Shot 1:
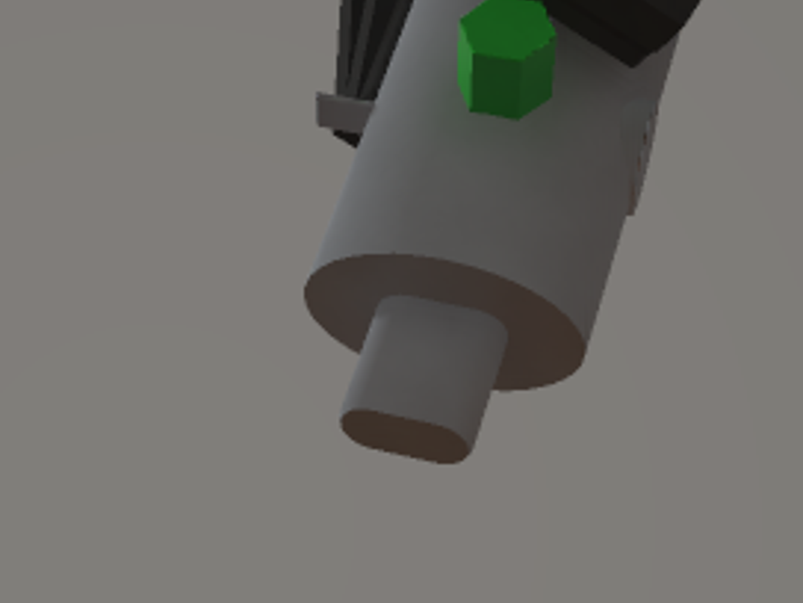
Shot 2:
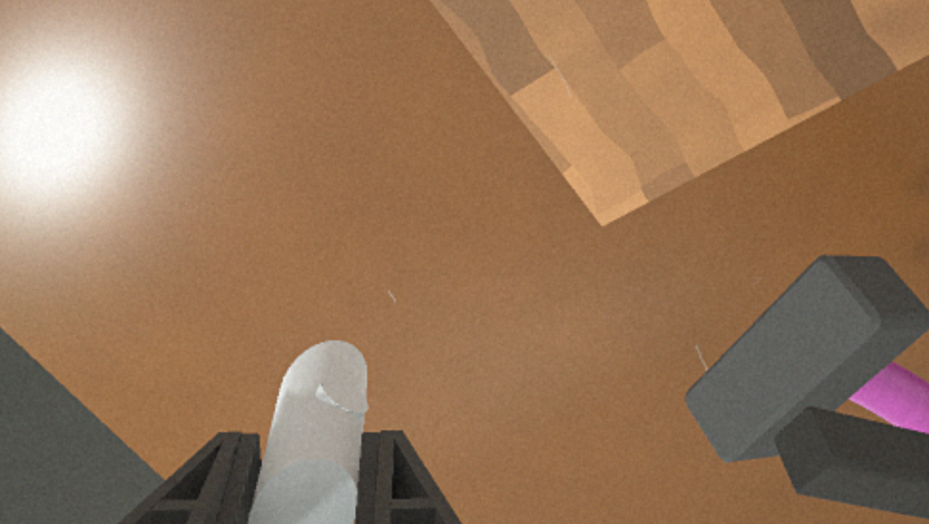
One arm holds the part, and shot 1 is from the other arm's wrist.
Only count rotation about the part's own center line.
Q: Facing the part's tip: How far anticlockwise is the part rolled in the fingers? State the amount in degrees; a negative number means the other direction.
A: 31
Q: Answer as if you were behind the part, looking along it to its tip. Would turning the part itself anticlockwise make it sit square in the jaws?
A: yes
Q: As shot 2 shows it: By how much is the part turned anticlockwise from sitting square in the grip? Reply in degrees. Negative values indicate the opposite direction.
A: -31
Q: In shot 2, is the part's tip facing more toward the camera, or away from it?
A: away
